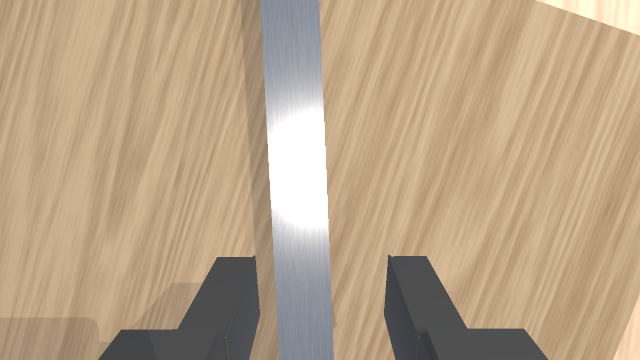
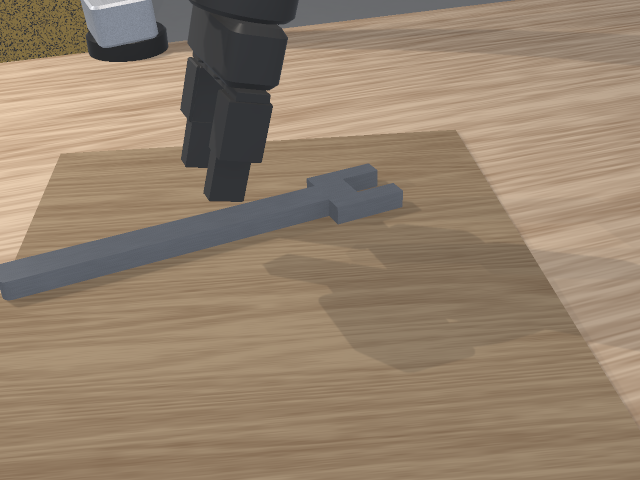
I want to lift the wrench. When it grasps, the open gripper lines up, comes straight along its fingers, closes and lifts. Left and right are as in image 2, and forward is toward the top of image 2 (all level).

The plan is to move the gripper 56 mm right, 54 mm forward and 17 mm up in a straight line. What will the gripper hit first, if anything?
Nothing
